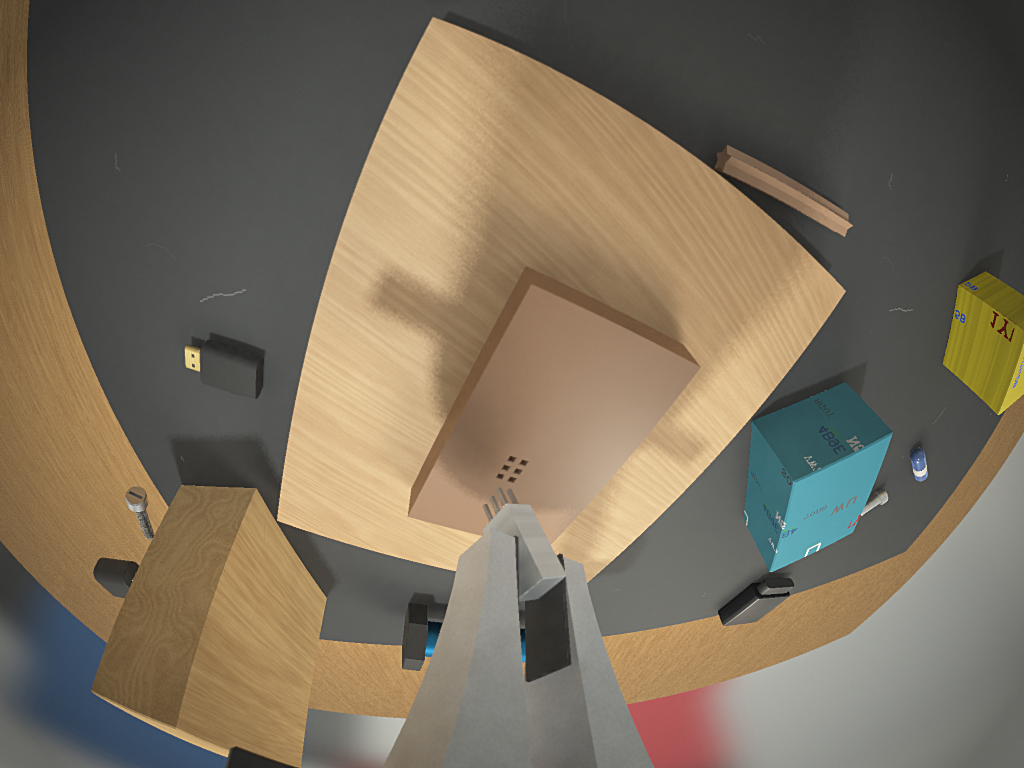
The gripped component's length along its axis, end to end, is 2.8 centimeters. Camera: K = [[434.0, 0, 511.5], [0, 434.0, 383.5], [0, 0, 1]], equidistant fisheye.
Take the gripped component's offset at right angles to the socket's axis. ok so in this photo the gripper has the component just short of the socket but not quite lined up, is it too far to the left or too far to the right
too far to the left

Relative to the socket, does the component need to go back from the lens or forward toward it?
Forward toward the lens, 5 mm.

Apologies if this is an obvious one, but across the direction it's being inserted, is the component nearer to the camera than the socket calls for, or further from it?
further

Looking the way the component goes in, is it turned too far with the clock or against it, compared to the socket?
With it

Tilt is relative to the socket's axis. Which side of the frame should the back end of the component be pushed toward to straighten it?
Left

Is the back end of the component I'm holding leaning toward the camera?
No.

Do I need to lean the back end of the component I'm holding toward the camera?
Yes.

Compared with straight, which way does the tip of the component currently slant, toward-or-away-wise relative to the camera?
Toward the camera
